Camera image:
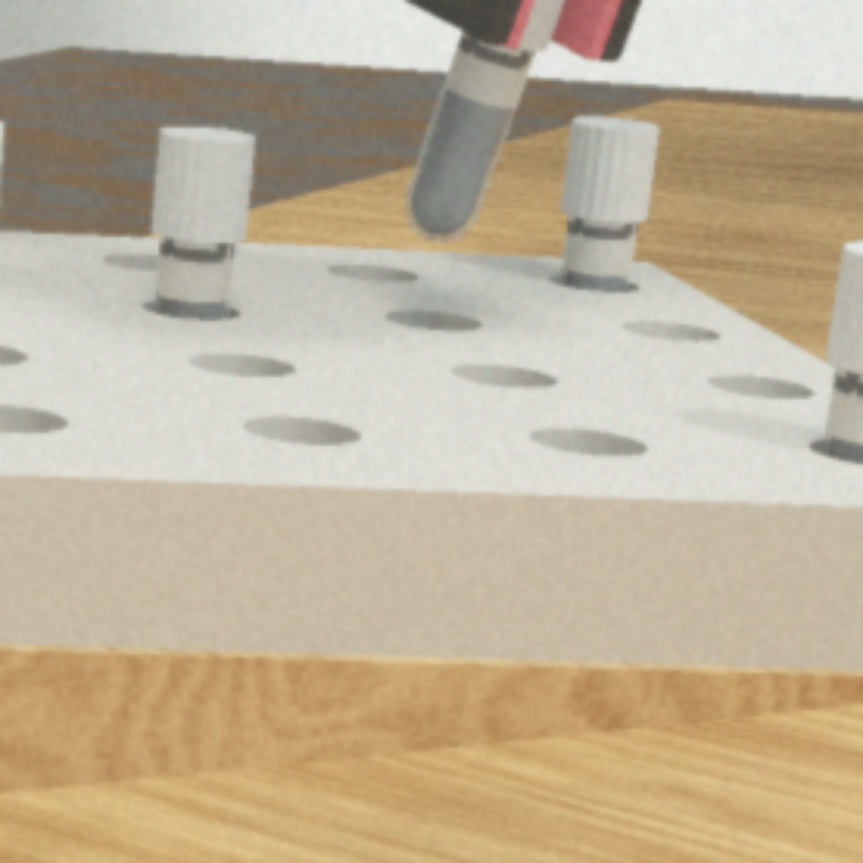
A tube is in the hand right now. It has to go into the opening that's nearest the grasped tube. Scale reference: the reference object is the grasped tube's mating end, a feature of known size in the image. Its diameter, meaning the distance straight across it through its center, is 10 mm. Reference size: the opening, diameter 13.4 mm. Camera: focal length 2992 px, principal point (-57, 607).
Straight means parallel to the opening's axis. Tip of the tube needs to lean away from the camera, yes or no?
No
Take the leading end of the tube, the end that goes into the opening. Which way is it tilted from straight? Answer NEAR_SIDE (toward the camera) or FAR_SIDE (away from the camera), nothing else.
FAR_SIDE
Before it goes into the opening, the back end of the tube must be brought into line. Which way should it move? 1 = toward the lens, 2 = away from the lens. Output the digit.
2
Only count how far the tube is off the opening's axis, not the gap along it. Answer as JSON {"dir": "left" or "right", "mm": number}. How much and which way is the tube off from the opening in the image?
{"dir": "left", "mm": 1.8}
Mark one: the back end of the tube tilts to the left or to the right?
right
